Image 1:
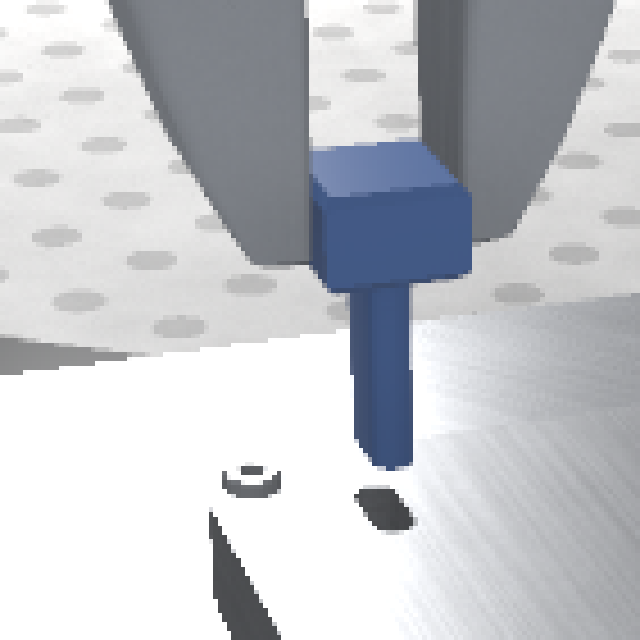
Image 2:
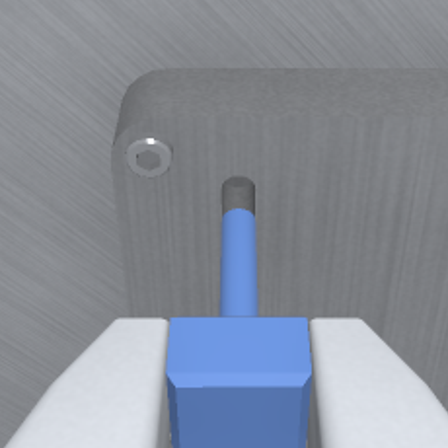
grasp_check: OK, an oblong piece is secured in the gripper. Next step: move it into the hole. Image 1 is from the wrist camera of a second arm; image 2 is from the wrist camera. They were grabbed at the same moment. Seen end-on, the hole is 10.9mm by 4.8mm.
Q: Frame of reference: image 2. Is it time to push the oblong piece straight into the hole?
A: Yes. It's lined up and straight, so push it straight in.
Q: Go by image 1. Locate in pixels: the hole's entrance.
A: [384, 508]
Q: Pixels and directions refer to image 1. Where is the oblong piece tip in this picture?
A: [382, 447]
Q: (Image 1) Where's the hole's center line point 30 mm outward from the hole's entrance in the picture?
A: [377, 239]
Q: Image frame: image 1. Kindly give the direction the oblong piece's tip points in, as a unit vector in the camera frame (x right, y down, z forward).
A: [-0.03, 0.81, 0.59]
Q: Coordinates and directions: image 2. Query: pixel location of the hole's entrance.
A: [238, 206]
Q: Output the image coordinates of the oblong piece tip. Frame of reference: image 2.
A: [238, 239]
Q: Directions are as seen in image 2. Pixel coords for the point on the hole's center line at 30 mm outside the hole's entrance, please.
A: [238, 372]
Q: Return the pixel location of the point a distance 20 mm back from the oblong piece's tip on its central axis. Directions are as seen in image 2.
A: [238, 352]
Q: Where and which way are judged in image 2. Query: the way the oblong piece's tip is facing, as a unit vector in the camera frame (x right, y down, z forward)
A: [0.00, -0.62, 0.78]
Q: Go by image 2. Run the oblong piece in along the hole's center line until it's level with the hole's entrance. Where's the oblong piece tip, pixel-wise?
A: [238, 205]
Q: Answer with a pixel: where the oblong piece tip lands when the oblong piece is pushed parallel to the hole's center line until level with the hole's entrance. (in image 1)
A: [384, 508]
